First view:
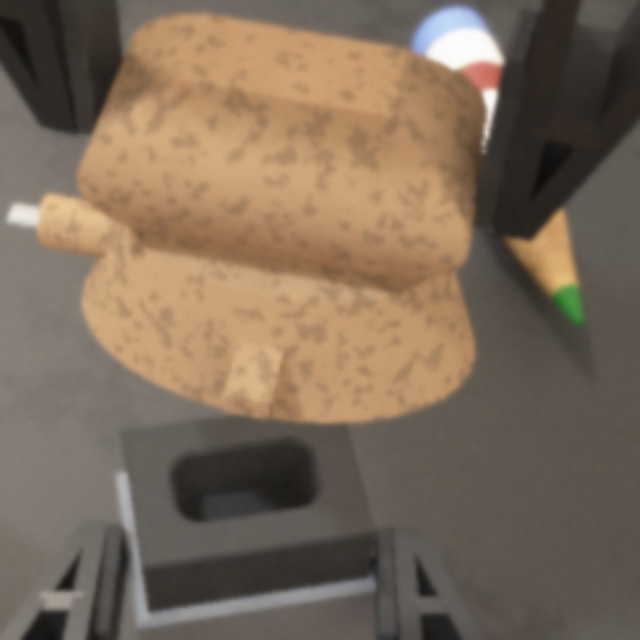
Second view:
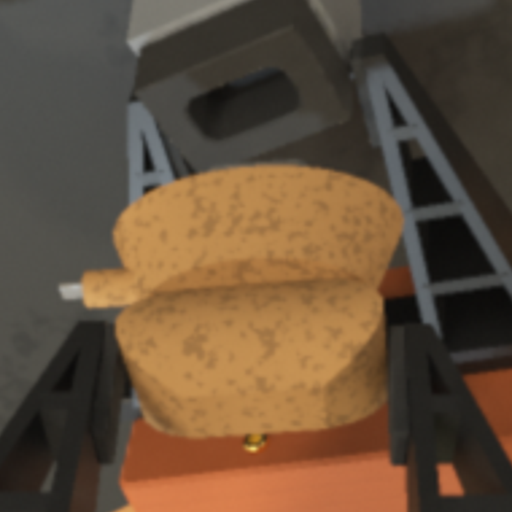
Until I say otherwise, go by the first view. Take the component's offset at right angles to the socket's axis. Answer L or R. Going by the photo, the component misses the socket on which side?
R

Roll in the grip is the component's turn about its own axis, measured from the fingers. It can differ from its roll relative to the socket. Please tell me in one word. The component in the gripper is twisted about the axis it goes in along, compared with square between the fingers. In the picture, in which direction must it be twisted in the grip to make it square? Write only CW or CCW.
CW

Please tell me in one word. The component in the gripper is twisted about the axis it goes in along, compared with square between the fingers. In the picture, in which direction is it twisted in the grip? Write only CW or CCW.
CCW

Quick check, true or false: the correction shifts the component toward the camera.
True

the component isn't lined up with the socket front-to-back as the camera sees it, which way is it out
back, away from the camera

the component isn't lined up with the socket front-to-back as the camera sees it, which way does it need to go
forward, toward the camera

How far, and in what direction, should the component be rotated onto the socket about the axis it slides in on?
22 degrees counterclockwise

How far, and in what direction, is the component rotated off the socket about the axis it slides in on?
22 degrees clockwise

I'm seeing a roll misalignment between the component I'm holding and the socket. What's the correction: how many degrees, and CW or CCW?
22° CCW
